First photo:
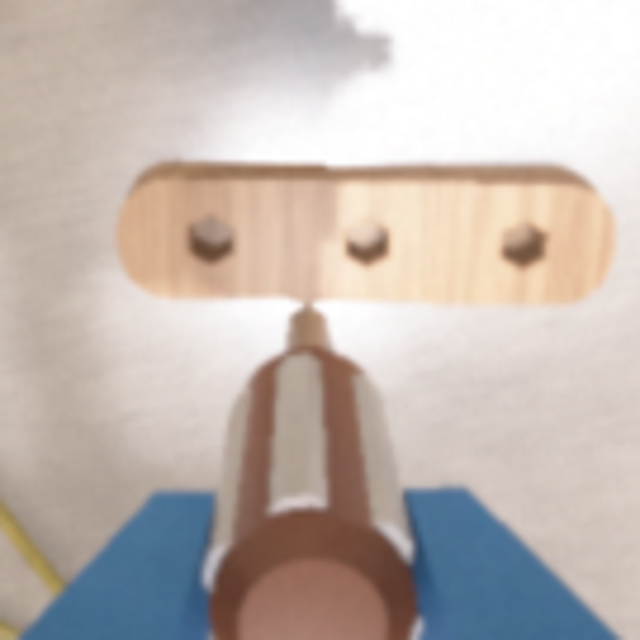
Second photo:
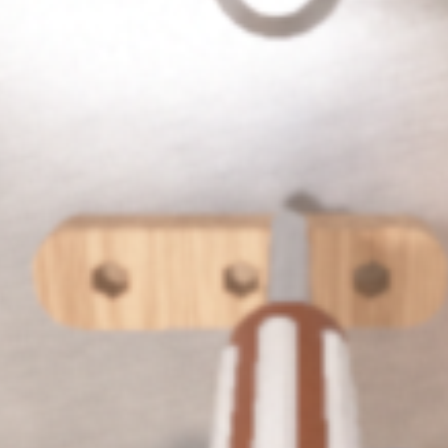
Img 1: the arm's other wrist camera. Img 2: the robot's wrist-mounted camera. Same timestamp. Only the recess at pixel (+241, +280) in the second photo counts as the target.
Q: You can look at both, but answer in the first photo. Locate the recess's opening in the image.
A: (367, 243)
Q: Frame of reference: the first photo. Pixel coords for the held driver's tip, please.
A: (308, 323)
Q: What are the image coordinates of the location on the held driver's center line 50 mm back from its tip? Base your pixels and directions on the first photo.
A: (309, 419)
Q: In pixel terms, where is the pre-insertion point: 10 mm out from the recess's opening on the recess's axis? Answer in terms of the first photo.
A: (369, 263)
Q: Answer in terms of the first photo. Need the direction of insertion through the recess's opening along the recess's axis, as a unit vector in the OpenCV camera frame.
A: [0.01, -0.43, 0.90]
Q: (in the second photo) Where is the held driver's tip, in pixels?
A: (289, 226)
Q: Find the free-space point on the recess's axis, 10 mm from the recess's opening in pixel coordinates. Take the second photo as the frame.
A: (239, 297)
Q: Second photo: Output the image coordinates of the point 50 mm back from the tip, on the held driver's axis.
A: (288, 359)
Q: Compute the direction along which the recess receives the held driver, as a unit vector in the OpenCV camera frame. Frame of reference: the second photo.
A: [-0.03, -0.41, 0.91]
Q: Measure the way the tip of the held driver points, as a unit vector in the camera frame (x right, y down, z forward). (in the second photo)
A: [-0.02, -0.54, 0.84]
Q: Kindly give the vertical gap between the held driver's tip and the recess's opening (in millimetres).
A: 5 mm
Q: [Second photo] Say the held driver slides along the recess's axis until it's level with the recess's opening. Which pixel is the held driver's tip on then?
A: (289, 219)
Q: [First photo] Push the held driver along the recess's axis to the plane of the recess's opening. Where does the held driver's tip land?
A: (308, 313)
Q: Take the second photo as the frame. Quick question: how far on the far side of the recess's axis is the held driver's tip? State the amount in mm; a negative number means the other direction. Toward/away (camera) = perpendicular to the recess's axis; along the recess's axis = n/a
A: -14
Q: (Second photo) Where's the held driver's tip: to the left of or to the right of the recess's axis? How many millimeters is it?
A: Right, 9 mm
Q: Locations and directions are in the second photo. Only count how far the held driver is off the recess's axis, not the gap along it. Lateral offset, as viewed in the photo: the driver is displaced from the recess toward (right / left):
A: Right
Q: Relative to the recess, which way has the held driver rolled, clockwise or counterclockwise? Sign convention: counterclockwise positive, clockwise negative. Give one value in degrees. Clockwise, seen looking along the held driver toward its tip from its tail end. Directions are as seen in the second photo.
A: 2
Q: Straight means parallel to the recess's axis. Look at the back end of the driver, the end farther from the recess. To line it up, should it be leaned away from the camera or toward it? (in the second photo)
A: Toward it
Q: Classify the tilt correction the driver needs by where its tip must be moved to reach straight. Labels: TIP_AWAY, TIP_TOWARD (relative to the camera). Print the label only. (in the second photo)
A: TIP_AWAY
